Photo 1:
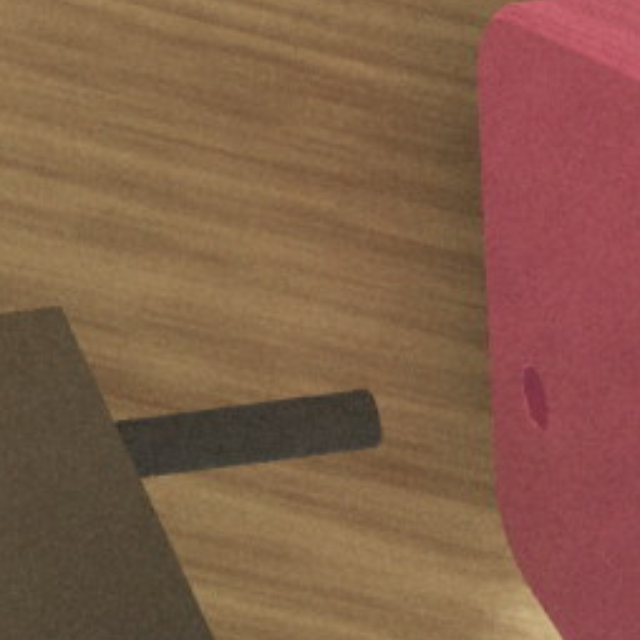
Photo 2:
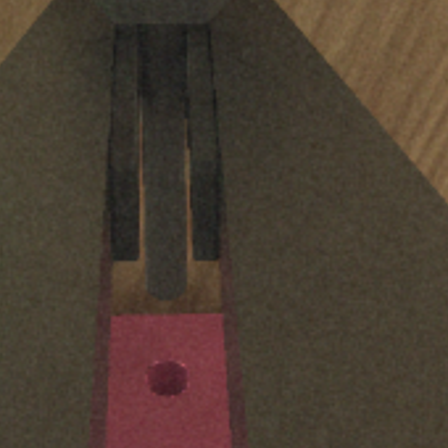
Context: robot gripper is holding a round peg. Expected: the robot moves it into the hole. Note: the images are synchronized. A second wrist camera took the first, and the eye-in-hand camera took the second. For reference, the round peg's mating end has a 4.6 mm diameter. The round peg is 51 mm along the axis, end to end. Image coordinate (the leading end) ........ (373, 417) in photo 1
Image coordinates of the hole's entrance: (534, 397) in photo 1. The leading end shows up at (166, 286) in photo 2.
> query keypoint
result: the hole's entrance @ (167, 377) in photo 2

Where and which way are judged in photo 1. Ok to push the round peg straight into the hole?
Yes. It's lined up and straight, so push it straight in.
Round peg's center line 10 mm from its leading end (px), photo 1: (246, 434)
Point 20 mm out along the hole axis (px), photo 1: (277, 430)
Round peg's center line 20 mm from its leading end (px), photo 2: (163, 128)
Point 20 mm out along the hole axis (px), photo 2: (165, 228)
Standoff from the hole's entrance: 12.5 mm
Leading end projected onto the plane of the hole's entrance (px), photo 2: (167, 377)
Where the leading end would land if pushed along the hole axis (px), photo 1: (533, 397)
